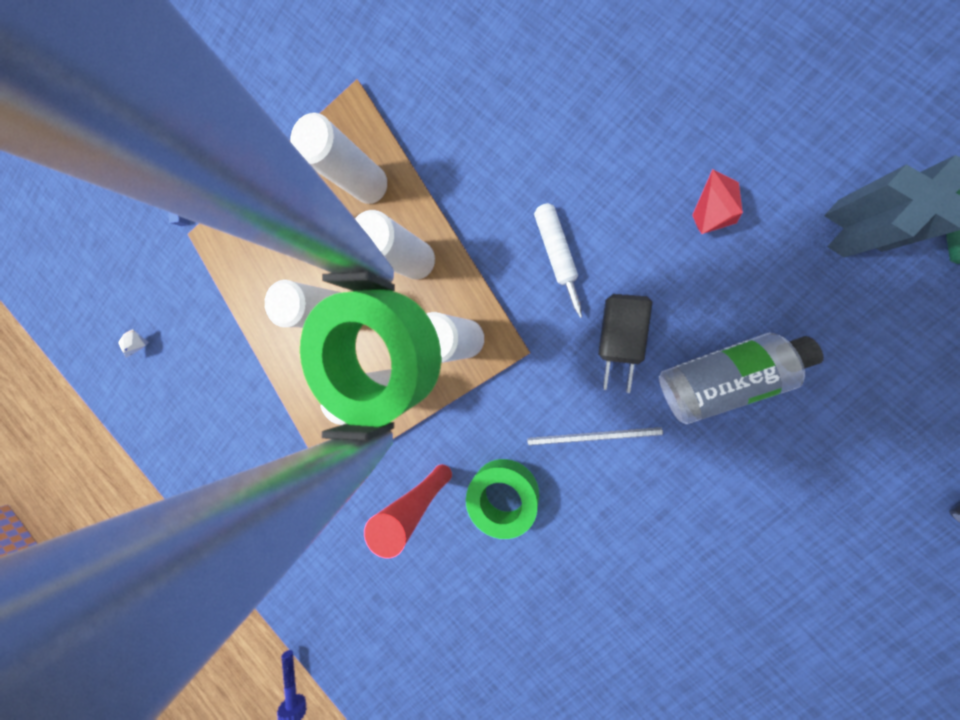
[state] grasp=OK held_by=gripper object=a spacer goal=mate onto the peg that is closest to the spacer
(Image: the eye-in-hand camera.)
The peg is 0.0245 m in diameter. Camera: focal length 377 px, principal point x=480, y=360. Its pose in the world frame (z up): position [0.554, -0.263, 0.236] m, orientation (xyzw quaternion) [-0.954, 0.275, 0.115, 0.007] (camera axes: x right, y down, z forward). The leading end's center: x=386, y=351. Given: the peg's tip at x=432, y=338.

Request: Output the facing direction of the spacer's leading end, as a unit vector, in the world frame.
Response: [0.17, 0.08, -0.98]
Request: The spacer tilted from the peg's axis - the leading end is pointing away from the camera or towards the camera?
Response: Towards
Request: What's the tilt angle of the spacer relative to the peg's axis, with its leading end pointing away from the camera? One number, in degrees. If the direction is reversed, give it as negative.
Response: -6.2
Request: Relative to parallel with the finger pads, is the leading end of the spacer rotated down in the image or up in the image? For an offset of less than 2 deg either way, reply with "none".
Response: Up
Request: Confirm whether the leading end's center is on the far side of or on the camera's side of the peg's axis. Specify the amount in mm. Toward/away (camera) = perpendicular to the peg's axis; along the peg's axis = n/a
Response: Far side, 0.6 mm
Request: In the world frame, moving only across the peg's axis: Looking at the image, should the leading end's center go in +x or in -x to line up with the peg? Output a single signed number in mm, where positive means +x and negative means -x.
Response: 3.2
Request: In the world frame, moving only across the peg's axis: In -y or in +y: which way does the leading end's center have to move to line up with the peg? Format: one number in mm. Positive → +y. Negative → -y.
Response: 4.0
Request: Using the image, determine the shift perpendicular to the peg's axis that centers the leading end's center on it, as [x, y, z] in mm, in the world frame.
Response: [3.2, 4.0, 0.0]
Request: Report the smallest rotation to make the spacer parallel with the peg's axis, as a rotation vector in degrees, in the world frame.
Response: [-5, 10, 0]
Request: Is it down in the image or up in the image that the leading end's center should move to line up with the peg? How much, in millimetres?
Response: Up, 5.0 mm
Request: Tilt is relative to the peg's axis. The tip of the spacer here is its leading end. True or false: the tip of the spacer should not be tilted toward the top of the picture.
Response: True
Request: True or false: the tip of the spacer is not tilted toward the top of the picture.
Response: False
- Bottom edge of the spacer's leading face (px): x=393, y=409
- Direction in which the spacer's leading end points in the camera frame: [0.32, -0.21, 0.92]
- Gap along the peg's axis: 45.3 mm
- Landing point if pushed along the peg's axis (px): x=431, y=348
